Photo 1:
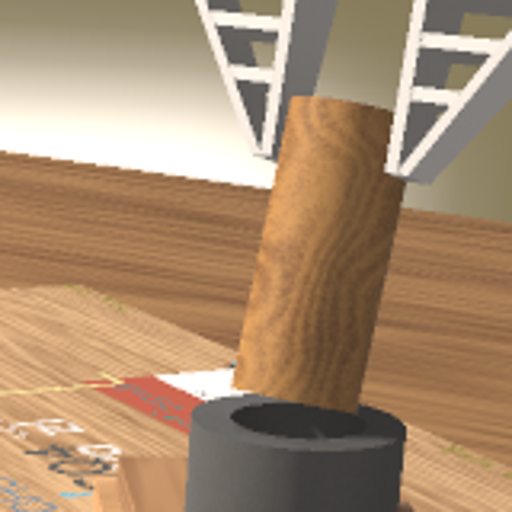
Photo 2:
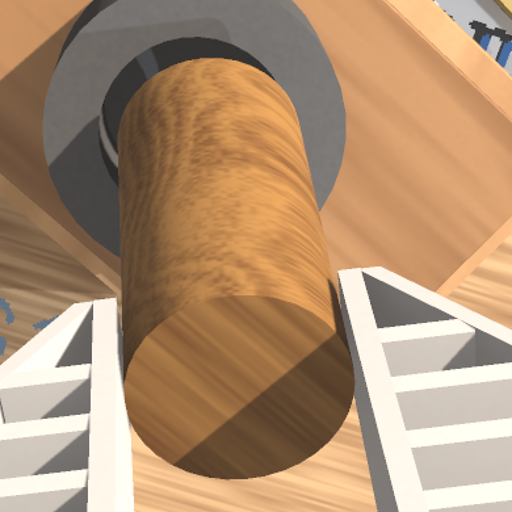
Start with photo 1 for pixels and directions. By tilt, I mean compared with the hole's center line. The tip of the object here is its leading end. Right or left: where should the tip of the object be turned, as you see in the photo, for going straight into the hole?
right
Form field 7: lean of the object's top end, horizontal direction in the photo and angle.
Right, 7°
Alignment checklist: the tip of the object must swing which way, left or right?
right
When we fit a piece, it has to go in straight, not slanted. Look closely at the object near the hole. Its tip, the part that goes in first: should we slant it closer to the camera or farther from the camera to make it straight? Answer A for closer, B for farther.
B
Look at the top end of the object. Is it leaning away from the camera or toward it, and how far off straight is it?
Away from the camera, 14 degrees
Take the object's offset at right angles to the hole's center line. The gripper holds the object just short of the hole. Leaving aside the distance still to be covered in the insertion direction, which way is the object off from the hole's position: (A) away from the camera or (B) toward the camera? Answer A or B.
A
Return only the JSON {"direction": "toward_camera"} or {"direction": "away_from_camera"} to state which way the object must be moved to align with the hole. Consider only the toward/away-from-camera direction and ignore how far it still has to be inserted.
{"direction": "toward_camera"}
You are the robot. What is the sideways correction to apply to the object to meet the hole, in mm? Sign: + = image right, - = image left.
+1.0 mm
